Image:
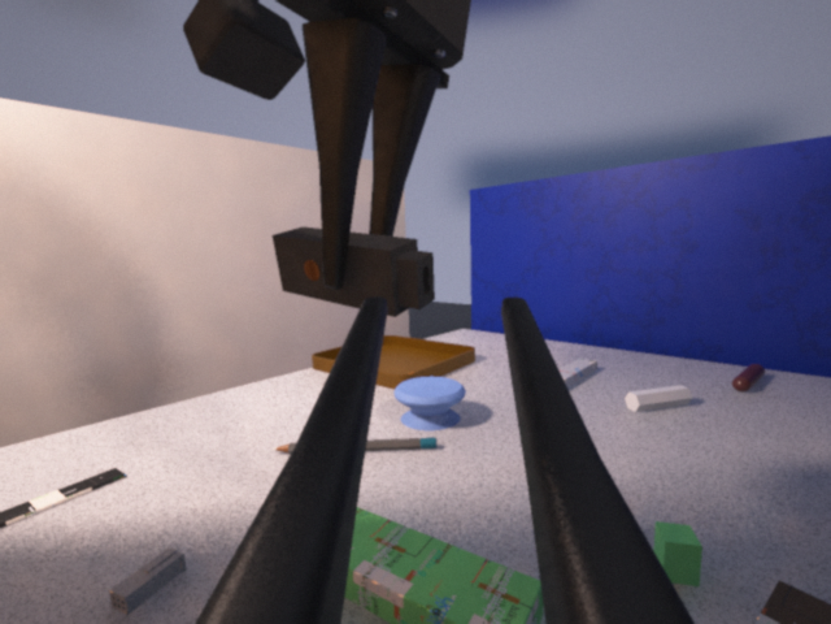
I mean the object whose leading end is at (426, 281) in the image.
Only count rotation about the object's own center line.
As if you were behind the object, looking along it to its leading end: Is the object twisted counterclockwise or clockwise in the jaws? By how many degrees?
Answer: Clockwise, 13.2°
